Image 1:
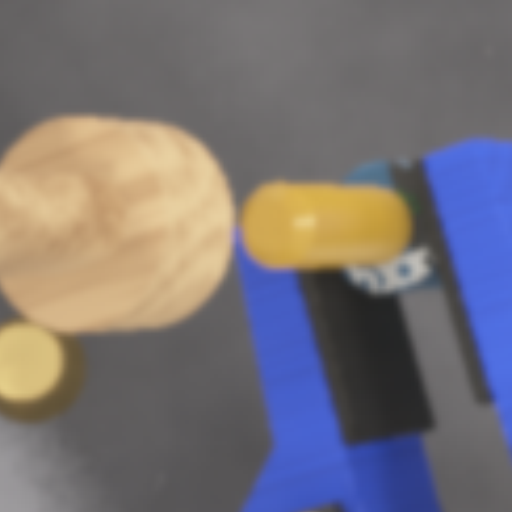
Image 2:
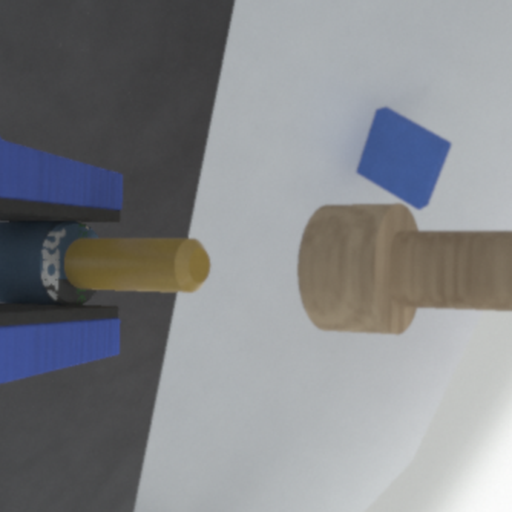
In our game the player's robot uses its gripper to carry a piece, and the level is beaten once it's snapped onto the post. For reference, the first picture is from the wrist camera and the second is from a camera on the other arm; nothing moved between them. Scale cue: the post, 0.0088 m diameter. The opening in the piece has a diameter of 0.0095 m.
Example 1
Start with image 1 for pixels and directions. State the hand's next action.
It's lined up and straight, so push it straight on.
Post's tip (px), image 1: (269,226)
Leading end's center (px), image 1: (146,225)
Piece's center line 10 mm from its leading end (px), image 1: (84,224)
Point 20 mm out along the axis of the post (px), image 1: (164,225)
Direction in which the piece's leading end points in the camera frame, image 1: [0.39, 0.02, 0.92]
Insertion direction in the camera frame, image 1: [0.39, 0.02, 0.92]
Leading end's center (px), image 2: (327,267)
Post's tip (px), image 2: (199,265)
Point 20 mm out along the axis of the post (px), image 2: (309,267)
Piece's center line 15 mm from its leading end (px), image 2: (421,269)
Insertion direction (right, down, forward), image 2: [-0.92, -0.01, 0.39]
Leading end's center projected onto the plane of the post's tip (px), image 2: (199,265)
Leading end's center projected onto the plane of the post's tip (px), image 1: (269,226)
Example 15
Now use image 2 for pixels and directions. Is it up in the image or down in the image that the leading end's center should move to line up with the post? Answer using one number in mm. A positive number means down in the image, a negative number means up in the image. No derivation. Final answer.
0.0
